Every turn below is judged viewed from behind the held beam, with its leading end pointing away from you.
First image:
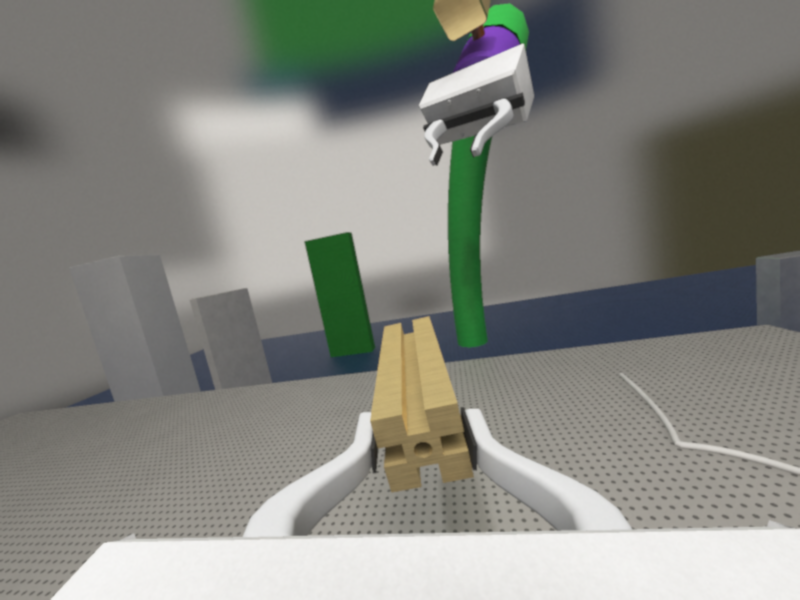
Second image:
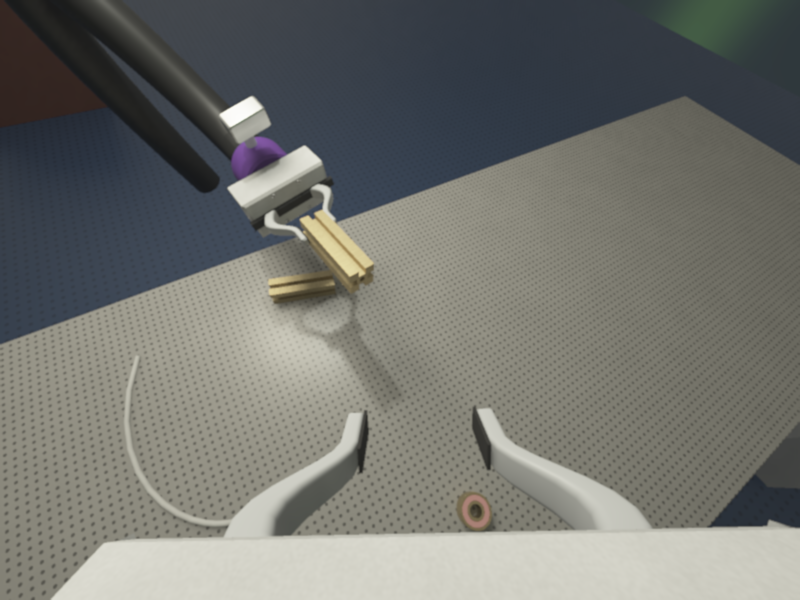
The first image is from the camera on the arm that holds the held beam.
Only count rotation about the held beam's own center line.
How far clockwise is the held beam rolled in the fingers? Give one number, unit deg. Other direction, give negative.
-11.0
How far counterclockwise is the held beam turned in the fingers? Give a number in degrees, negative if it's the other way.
11.0
